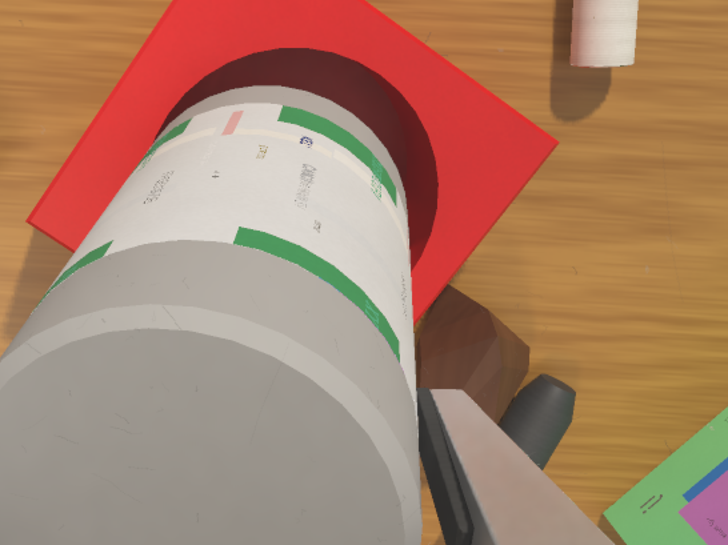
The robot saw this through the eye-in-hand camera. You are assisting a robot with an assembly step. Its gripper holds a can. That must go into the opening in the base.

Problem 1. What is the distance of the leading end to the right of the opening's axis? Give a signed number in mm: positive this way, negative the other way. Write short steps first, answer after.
Leading end at (268, 216), opening at (290, 197)
Gap along the axis ≈ 7.1 mm
Pushed straight in, it lands at (265, 209)
Its miss has a component of 24.0 px left
Scale that way ≈ 4.51 px/mm
Offset = 24.0 / 4.51 = 5.3 mm
=> -5.3
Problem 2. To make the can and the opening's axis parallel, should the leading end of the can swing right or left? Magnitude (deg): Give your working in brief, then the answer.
Leading end at (268, 216)
50 mm back along its center line: (237, 321)
If it were straight, that would be at (290, 284)
The difference has a component of 51.9 px left
At about 5.9 px/mm, that's 51.9 / 5.9 = 8.8 mm
Its tail end leans asin(8.8 / 50) = 10° that way, so its leading end points right
=> Left, 10°
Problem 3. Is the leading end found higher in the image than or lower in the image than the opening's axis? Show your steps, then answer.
Leading end at (268, 216), opening at (290, 197)
Gap along the axis ≈ 7.1 mm
Pushed straight in, it lands at (265, 209)
Its miss has a component of 12.1 px toward the bottom of the picture
Scale that way ≈ 4.41 px/mm
Offset = 12.1 / 4.41 = 2.7 mm
=> Lower
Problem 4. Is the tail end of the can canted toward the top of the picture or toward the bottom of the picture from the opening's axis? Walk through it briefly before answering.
Leading end at (268, 216)
50 mm back along its center line: (237, 321)
If it were straight, that would be at (290, 284)
The difference has a component of 38.8 px toward the bottom of the picture
At about 5.61 px/mm, that's 38.8 / 5.61 = 6.9 mm
Its tail end leans asin(6.9 / 50) = 8° that way, so its leading end points toward the top of the picture
=> Down
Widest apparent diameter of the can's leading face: 253 px
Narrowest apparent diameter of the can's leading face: 234 px
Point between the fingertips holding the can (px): (200, 409)
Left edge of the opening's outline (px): (142, 197)
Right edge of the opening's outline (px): (437, 197)
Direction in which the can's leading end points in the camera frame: [0.19, -0.39, 0.90]
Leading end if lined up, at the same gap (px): (293, 204)
